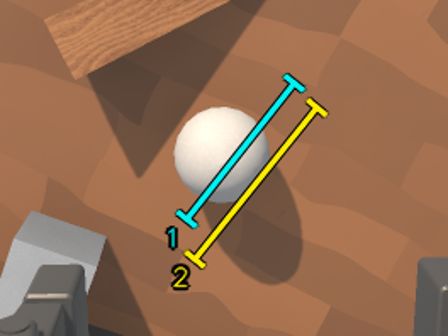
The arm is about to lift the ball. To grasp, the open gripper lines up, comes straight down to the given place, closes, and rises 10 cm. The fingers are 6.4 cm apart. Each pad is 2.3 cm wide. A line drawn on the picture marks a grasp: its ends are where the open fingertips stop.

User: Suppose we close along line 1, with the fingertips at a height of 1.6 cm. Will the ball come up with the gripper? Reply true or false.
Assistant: true
